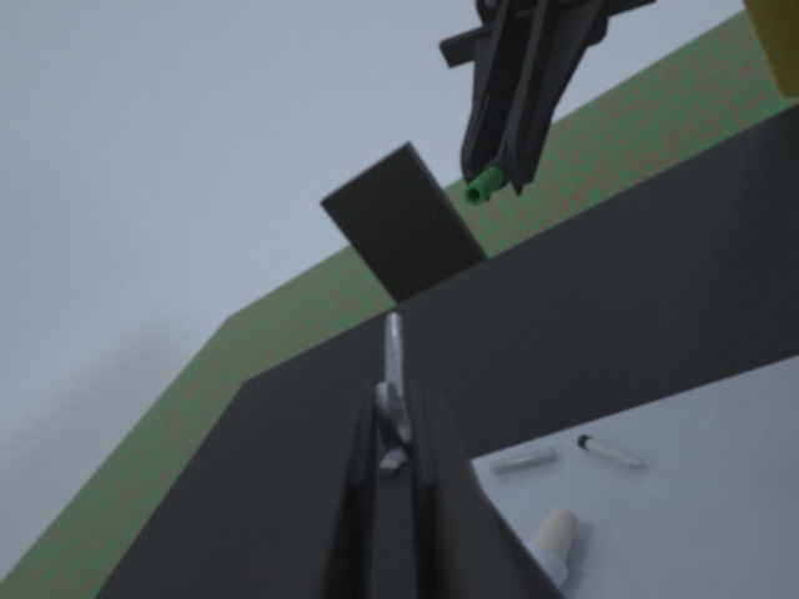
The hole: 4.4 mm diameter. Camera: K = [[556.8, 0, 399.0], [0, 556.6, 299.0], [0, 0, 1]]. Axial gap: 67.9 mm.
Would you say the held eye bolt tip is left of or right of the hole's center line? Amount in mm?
right, 4.2 mm
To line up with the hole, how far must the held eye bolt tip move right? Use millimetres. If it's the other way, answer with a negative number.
-4.2
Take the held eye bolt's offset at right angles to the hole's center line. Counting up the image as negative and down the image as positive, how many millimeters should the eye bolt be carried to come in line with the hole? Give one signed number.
-8.8 mm
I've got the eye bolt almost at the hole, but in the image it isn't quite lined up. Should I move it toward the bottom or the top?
top
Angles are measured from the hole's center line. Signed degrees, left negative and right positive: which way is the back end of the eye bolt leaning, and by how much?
+25.6°
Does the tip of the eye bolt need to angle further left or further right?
Further right
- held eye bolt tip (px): (394, 320)
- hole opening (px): (473, 195)
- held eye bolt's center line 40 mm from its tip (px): (393, 443)
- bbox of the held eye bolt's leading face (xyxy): [385, 312, 402, 327]
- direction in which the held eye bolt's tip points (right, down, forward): [-0.01, -0.48, 0.88]
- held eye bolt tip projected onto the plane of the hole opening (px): (484, 223)
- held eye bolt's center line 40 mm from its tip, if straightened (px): (293, 428)
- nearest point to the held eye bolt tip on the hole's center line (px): (377, 282)
